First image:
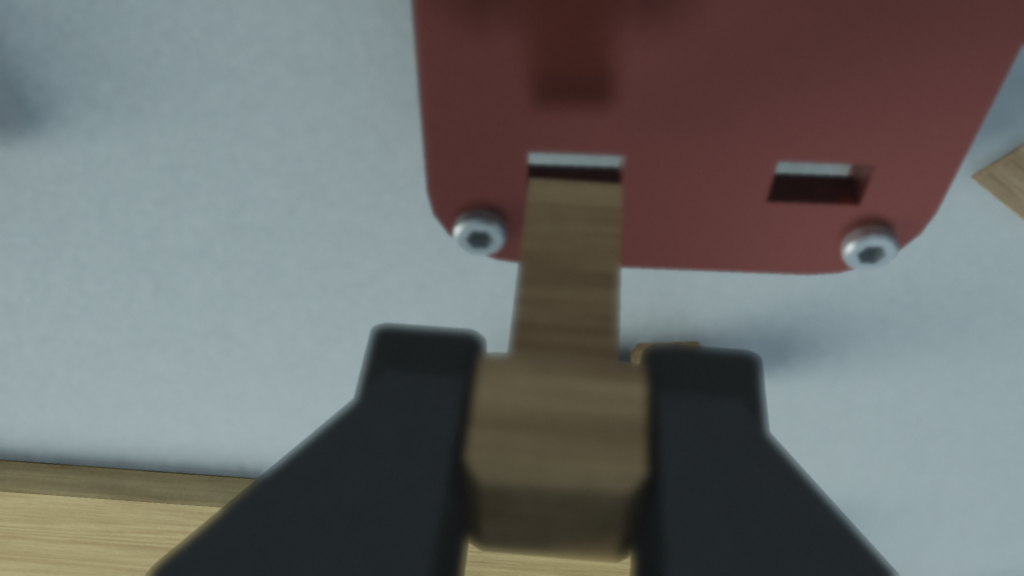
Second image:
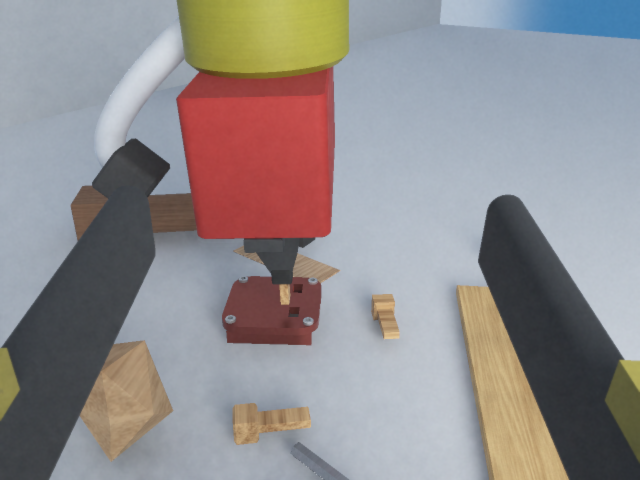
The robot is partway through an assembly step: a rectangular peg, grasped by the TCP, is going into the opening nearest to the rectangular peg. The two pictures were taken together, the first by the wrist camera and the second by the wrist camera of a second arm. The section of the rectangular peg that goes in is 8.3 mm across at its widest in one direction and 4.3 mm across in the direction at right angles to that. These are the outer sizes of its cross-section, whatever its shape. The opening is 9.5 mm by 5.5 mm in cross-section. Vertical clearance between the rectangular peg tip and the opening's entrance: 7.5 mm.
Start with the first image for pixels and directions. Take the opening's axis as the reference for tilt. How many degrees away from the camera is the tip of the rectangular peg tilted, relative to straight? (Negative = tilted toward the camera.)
2°

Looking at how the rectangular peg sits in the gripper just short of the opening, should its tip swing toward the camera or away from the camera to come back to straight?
Its tip should swing 2° toward the camera.

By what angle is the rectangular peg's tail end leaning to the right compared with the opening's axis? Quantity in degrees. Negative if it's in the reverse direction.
-3

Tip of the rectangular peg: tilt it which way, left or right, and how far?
3° to the left

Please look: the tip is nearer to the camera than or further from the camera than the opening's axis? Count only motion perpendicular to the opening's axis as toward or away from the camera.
nearer

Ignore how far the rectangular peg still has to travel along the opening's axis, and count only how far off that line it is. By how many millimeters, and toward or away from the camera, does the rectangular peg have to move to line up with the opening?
4.3 mm away from the camera.
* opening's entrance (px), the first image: [574, 175]
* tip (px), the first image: [574, 197]
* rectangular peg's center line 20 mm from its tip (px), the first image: [562, 372]
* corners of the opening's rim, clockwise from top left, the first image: [528, 152], [625, 156], [619, 196], [526, 193]
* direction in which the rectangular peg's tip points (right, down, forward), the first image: [0.09, -0.74, 0.66]
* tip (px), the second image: [285, 300]
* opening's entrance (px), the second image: [294, 311]
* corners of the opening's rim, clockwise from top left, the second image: [289, 306], [299, 307], [298, 317], [288, 316]
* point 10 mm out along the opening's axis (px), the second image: [293, 296]
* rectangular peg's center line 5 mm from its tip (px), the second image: [285, 292]
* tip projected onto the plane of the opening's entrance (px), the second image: [286, 312]
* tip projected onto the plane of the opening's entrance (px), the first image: [574, 142]
